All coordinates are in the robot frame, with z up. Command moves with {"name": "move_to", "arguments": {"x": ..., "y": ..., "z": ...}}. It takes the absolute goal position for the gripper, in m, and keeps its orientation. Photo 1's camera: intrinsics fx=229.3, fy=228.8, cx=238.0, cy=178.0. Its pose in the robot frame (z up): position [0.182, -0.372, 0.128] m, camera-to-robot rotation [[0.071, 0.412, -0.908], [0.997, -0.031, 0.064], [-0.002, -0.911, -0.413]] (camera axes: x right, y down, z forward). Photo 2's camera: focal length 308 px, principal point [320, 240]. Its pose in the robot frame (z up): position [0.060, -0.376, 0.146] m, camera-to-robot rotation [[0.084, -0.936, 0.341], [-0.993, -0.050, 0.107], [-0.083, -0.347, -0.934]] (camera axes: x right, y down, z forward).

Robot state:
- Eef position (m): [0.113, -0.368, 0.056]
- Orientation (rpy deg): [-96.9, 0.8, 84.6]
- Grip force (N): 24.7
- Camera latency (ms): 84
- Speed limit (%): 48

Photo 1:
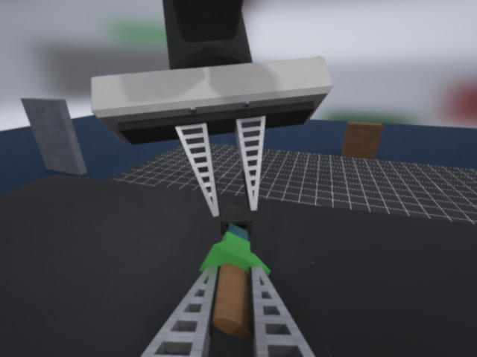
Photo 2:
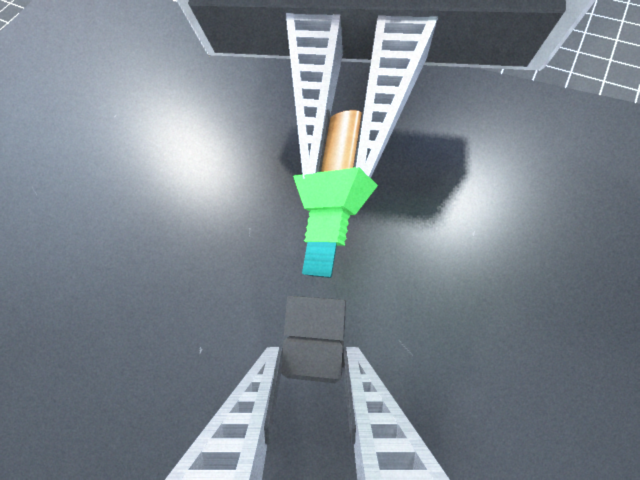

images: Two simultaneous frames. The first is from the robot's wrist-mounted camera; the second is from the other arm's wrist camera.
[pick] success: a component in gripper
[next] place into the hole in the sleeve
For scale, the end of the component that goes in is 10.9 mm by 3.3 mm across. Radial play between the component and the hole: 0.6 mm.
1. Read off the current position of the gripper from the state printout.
[0.113, -0.368, 0.056]
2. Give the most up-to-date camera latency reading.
84 ms
